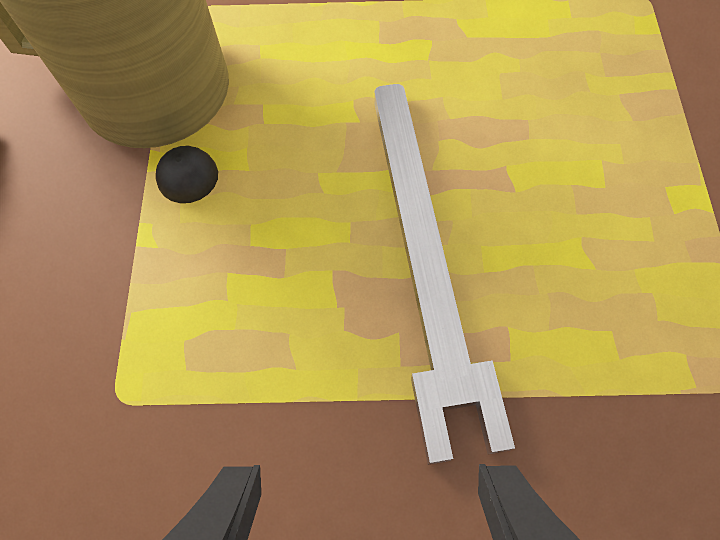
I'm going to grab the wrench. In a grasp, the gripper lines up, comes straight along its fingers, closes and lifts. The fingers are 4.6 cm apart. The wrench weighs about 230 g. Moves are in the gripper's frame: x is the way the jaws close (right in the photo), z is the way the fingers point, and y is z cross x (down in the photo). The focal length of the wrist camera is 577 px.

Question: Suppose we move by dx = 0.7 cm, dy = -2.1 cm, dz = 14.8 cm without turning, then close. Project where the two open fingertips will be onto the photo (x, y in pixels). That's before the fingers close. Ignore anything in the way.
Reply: (333, 256) and (434, 255)

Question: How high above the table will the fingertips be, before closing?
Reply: 0.6 cm

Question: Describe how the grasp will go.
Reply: A finger hits the wrench on the way in.

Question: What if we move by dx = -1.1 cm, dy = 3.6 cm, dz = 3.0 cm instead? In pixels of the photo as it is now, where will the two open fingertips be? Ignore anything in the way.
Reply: (245, 537) and (412, 536)

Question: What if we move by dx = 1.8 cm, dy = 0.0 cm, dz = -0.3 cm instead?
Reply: (345, 486) and (567, 485)
